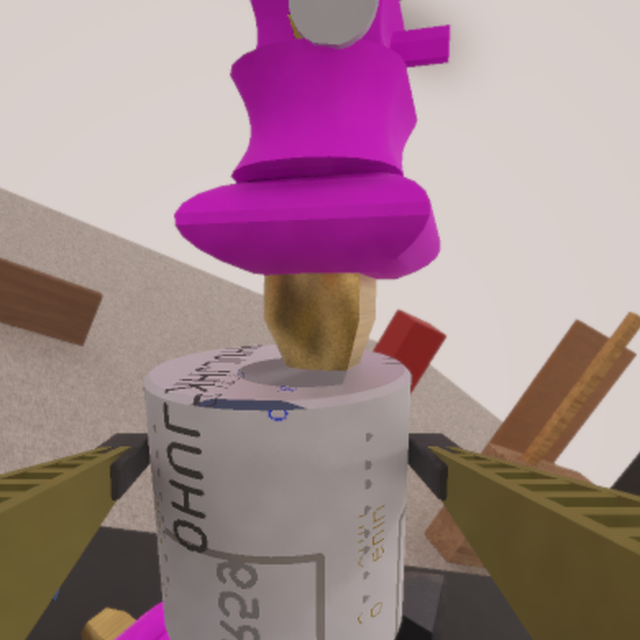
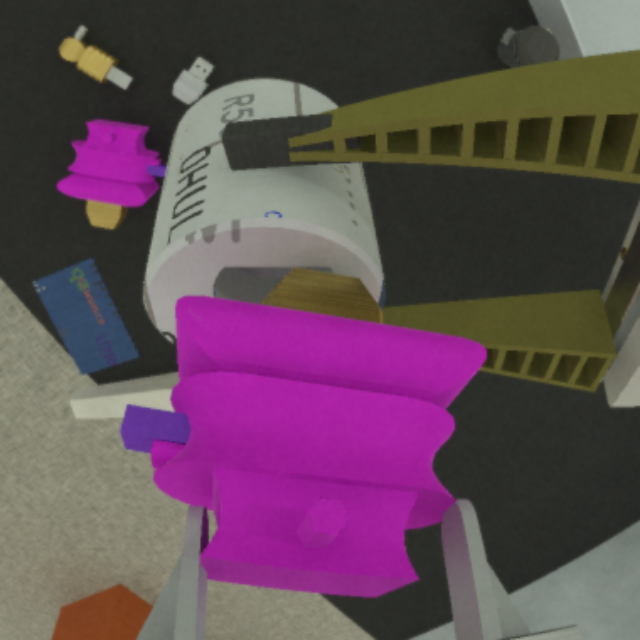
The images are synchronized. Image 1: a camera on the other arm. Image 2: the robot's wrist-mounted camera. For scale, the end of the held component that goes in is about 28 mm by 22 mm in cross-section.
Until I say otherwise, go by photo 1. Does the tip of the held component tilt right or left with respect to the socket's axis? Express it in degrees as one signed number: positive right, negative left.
-1.3
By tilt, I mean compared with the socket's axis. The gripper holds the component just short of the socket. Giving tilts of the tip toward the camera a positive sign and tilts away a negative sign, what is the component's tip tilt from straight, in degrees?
+6.3°
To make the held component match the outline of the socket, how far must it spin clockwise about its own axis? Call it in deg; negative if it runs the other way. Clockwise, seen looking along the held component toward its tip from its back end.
-6.2
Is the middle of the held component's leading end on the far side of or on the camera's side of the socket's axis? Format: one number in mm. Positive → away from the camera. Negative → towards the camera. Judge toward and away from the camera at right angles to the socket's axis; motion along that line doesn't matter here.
-11.7
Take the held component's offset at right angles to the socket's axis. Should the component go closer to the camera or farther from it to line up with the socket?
Farther
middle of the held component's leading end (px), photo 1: (329, 365)
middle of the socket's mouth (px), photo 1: (304, 370)
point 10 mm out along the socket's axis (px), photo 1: (304, 328)
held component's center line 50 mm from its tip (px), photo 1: (333, 116)
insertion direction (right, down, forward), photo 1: [0.02, 0.96, 0.26]
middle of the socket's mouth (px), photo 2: (276, 293)
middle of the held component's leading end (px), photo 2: (322, 286)
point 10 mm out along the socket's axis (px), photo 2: (277, 325)
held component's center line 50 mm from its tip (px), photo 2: (308, 490)
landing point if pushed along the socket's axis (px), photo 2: (321, 275)
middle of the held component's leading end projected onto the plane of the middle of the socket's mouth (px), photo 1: (329, 381)
